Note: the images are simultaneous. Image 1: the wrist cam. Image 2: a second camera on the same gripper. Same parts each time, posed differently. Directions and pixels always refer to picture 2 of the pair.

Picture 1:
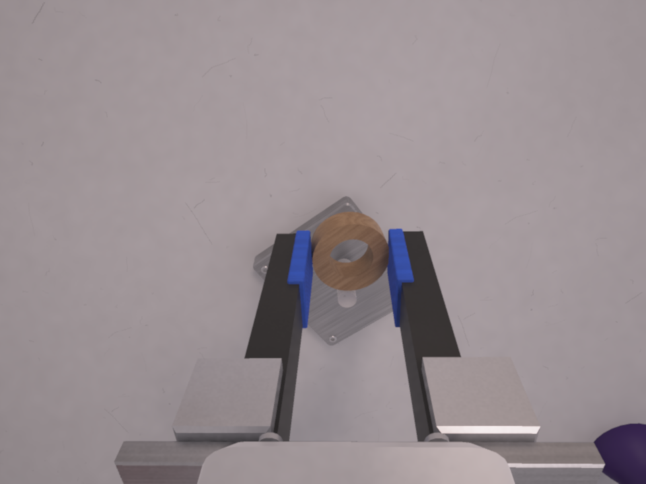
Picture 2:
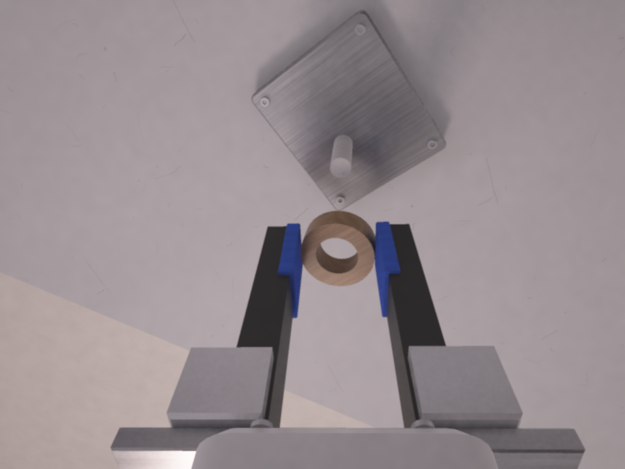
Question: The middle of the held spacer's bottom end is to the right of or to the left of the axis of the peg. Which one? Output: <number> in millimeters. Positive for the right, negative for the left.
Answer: 2.8
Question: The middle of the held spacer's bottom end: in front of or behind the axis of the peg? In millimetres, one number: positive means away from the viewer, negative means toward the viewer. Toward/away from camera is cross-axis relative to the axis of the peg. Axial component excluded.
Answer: 32.2
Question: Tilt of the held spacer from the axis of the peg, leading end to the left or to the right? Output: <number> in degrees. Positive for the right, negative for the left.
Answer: 4.5
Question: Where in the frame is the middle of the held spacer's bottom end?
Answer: (340,241)
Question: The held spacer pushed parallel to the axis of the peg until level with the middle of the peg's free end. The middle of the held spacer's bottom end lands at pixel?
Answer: (340,236)
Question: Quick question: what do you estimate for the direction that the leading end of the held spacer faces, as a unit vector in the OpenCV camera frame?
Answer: [0.17, -0.50, 0.85]

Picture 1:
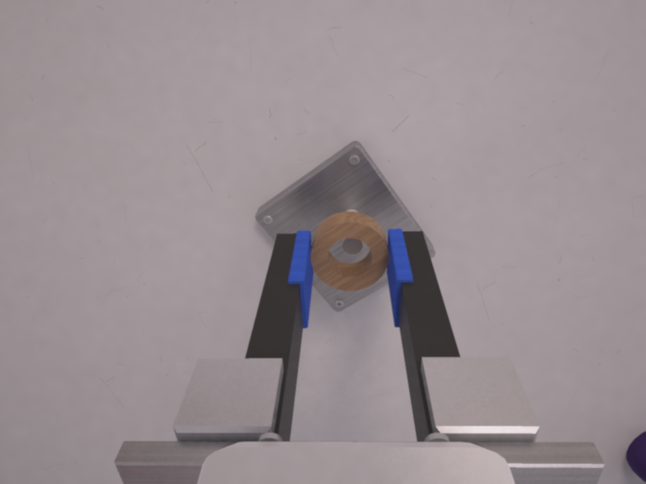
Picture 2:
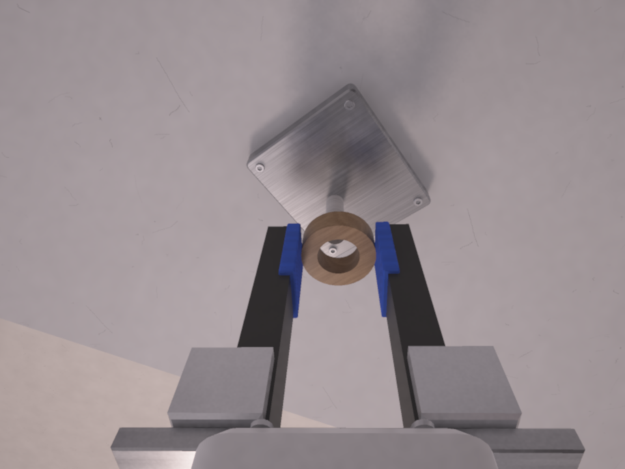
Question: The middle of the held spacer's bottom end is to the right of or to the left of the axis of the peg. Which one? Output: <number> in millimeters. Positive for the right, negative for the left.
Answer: 1.3
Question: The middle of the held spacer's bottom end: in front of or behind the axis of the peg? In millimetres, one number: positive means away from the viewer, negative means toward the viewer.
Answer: 1.3
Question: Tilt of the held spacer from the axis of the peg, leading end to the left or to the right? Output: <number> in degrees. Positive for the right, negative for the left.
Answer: 0.0
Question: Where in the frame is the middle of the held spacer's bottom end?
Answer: (338,241)
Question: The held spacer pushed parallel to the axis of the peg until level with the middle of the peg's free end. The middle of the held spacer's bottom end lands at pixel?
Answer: (338,238)
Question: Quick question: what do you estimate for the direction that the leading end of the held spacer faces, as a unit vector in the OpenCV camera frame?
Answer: [0.03, -0.55, 0.83]

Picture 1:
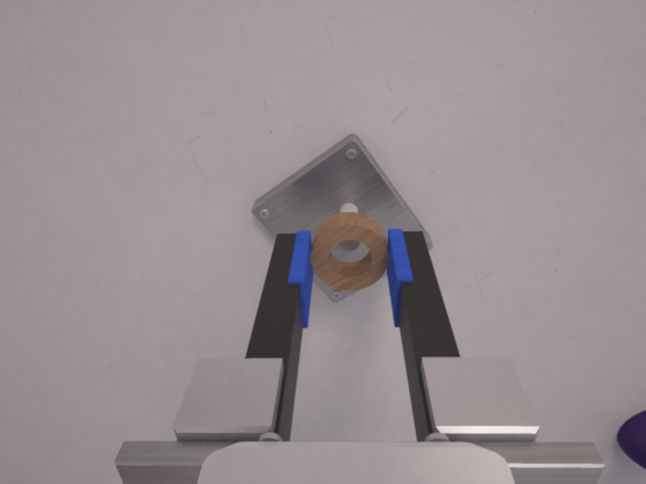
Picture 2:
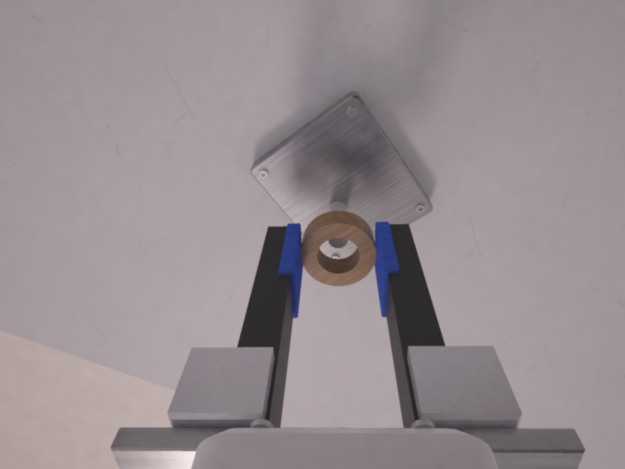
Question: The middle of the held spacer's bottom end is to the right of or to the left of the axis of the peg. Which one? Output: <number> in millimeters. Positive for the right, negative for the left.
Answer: 0.0
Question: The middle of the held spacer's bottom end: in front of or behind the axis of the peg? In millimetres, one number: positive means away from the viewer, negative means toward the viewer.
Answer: 0.0
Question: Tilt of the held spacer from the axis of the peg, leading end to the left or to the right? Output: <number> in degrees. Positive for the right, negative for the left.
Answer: 0.0
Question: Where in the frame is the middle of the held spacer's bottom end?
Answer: (338,241)
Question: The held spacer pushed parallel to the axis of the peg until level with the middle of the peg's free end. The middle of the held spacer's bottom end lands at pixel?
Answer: (338,239)
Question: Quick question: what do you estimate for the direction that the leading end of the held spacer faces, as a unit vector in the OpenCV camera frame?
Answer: [0.03, -0.50, 0.87]

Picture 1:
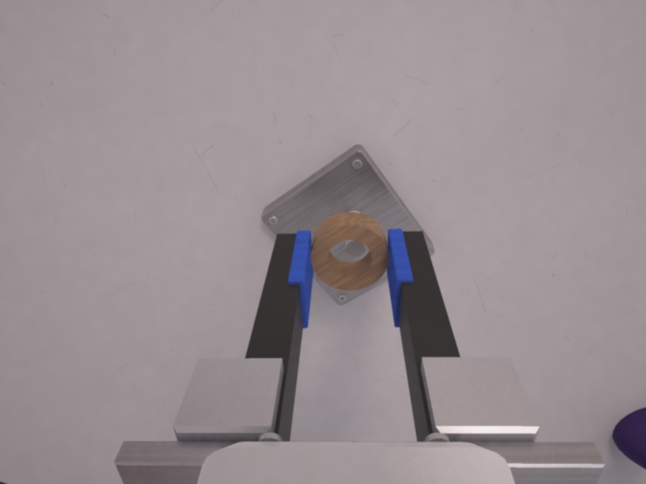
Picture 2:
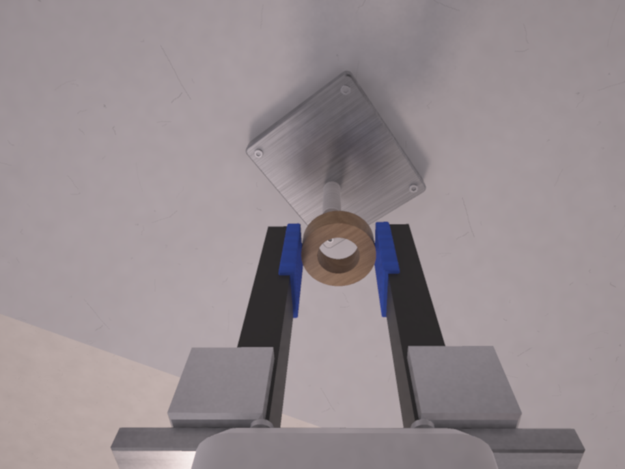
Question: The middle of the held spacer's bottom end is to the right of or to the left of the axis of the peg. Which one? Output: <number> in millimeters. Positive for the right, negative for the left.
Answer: 2.8
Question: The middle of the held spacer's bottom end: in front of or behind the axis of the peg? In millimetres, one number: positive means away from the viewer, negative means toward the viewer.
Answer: 7.5
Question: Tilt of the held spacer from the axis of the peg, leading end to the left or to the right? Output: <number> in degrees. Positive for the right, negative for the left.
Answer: 0.0
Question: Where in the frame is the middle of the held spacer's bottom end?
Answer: (338,241)
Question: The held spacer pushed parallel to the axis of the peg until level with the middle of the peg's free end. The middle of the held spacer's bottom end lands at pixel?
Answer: (338,231)
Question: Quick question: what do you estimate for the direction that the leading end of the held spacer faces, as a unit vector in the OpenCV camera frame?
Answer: [0.03, -0.50, 0.87]

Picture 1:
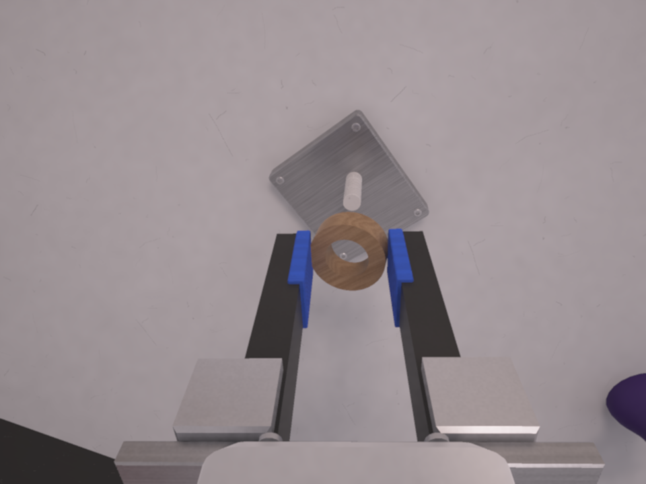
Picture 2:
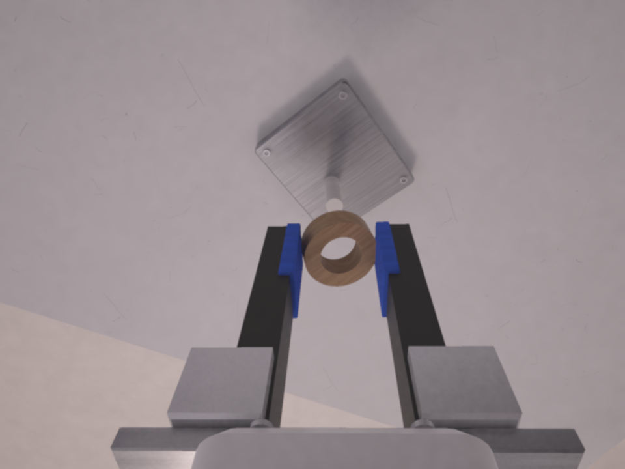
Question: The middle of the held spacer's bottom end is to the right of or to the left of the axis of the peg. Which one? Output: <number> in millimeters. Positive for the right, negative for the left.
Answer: -1.3
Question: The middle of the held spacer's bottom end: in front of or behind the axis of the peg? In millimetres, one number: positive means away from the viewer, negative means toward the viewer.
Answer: -1.5
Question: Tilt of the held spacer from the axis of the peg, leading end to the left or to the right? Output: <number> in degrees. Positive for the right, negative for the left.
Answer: -8.4
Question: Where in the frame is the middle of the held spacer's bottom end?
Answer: (335,242)
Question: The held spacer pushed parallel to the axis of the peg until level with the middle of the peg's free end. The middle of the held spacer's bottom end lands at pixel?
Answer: (331,203)
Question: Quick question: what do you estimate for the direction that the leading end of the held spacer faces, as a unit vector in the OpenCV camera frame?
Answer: [-0.17, -0.48, 0.86]

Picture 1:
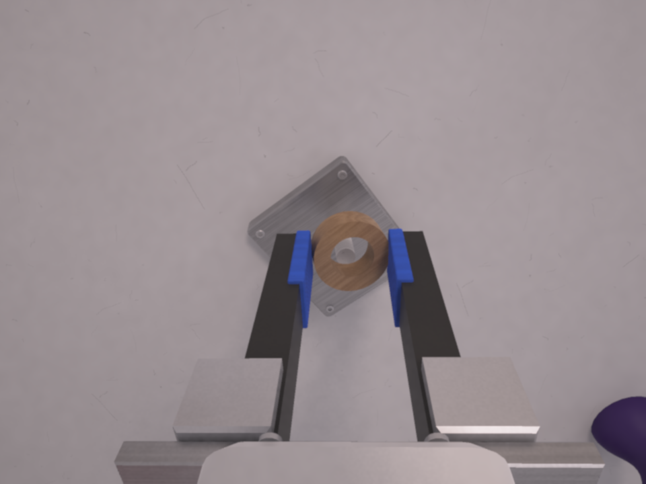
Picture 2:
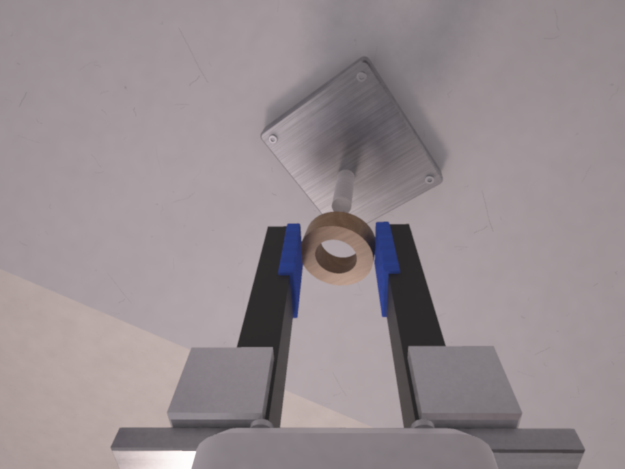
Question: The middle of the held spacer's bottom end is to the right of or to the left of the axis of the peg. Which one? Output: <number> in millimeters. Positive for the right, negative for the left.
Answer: 1.8
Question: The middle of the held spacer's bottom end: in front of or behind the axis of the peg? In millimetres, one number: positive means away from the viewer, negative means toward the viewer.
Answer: 11.4
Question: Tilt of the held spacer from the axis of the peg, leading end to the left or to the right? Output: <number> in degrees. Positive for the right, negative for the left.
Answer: 5.0
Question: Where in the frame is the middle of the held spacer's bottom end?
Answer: (340,241)
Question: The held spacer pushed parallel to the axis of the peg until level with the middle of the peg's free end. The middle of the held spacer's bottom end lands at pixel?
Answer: (342,228)
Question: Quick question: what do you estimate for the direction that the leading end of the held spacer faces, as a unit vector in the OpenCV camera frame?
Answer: [0.21, -0.56, 0.80]
